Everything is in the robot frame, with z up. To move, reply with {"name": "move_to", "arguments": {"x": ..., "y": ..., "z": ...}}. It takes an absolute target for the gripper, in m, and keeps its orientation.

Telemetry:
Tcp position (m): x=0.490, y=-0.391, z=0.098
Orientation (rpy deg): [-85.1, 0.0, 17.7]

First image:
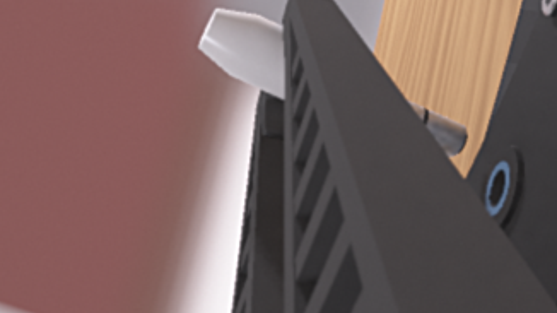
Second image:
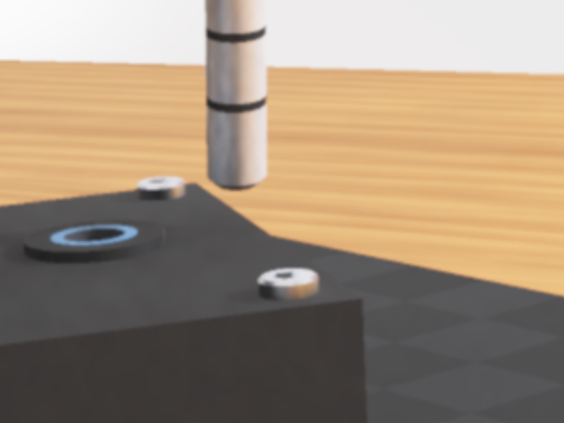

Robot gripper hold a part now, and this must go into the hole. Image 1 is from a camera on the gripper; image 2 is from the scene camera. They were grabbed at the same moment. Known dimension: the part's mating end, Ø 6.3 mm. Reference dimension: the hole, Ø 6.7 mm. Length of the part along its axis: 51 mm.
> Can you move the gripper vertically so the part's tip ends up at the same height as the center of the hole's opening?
{"name": "move_to", "arguments": {"x": 0.490, "y": -0.391, "z": 0.095}}
